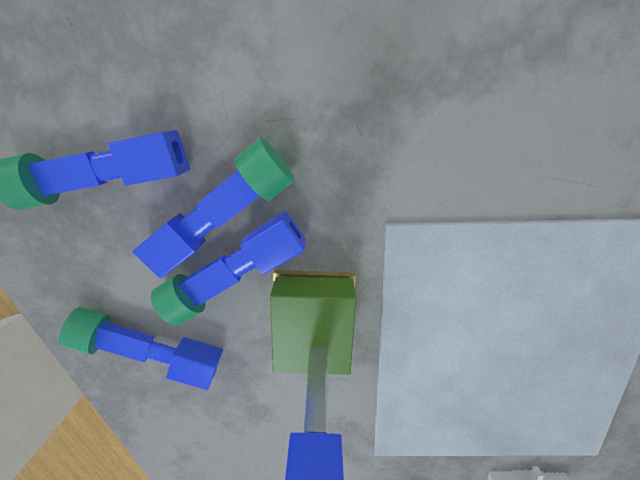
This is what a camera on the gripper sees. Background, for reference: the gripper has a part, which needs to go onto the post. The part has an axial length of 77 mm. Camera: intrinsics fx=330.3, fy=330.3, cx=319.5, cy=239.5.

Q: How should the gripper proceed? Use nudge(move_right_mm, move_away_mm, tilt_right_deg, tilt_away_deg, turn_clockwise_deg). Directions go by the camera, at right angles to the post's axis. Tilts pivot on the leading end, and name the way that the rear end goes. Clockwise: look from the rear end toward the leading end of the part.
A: nudge(0.0, 0.0, 0, 0, 0)
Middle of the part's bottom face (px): (315, 447)
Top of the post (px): (315, 437)
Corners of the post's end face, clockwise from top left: (303, 431), (328, 432), (327, 444), (303, 443)
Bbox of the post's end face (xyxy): [303, 431, 328, 444]
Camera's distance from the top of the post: 13.8 cm
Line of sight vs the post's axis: 52.7°
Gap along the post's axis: 3.7 mm
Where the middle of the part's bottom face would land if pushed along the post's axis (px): (315, 437)
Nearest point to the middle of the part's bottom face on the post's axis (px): (315, 447)
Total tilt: 0.0°
